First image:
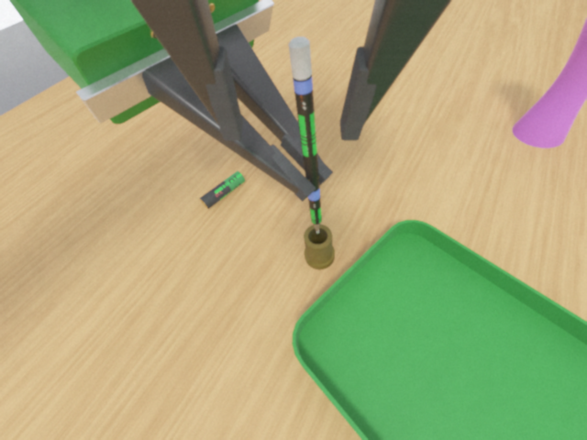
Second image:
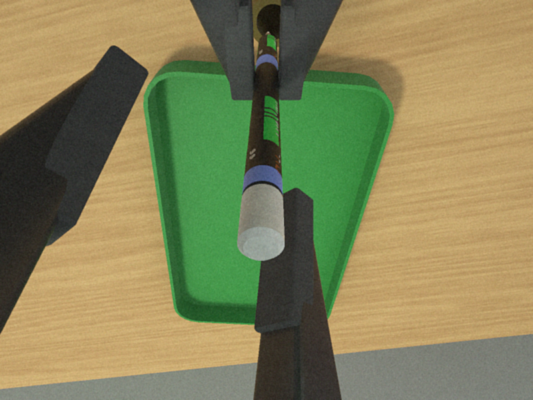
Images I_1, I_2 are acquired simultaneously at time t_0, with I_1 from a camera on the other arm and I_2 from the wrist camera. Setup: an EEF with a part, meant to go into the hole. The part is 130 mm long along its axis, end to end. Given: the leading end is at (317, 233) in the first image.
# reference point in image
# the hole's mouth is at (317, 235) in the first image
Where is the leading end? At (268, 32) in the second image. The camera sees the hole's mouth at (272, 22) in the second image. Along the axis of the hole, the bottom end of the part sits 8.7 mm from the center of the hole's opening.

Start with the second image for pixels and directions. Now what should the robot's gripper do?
It's lined up and straight, so guide it straight in.
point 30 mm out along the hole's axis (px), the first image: (315, 213)
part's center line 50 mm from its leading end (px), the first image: (313, 189)
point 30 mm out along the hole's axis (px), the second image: (273, 40)
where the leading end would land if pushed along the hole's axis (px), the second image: (268, 27)
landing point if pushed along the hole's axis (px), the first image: (318, 239)

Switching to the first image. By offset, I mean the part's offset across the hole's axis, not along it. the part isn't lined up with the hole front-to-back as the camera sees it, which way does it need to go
back, away from the camera

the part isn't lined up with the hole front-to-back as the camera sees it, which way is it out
forward, toward the camera
